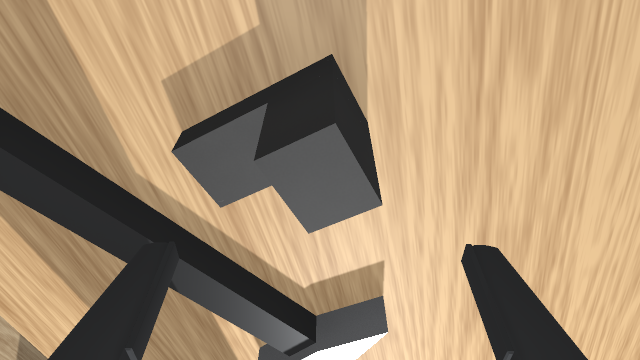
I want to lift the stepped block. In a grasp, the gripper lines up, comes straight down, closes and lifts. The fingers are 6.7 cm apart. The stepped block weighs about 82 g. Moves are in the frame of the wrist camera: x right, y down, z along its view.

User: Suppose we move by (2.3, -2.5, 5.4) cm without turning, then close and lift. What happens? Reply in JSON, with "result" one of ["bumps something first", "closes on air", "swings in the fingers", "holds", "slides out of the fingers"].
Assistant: {"result": "bumps something first"}

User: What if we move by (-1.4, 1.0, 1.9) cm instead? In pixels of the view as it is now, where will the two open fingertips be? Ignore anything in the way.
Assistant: (149, 273) and (388, 275)

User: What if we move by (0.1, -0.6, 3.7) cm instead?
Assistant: (219, 212) and (427, 213)

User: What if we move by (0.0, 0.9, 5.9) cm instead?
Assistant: (231, 248) and (408, 249)

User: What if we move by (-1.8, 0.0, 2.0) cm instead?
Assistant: (137, 236) and (373, 238)

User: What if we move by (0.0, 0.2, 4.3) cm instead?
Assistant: (220, 234) and (419, 236)

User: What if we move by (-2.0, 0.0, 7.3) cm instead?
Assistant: (190, 219) and (353, 221)
